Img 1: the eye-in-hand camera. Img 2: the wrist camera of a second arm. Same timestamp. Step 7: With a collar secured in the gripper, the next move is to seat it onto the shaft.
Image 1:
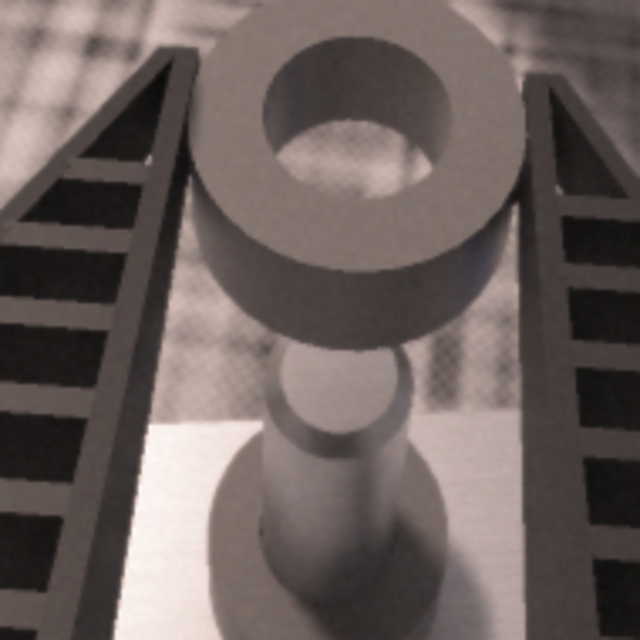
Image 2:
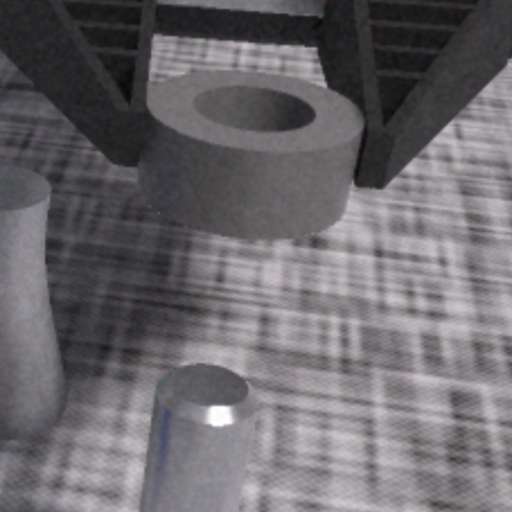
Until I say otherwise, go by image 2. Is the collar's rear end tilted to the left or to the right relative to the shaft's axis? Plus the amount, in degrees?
0°

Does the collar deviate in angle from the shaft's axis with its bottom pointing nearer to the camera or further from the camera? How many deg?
0°

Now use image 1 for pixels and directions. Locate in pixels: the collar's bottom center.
(351, 197)

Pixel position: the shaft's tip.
(339, 373)

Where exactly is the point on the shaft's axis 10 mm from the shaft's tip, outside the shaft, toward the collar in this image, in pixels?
(342, 327)

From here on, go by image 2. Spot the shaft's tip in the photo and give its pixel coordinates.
(208, 384)

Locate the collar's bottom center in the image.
(240, 193)

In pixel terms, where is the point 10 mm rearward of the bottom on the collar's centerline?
(250, 131)

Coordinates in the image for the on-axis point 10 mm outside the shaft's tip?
(217, 333)

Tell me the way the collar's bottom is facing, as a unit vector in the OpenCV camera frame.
[-0.03, 0.84, 0.55]

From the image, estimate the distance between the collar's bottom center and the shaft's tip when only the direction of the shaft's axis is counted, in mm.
34.9

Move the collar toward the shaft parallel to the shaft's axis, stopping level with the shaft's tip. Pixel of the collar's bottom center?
(208, 384)

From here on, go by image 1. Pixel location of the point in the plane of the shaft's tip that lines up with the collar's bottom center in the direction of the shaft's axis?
(339, 373)
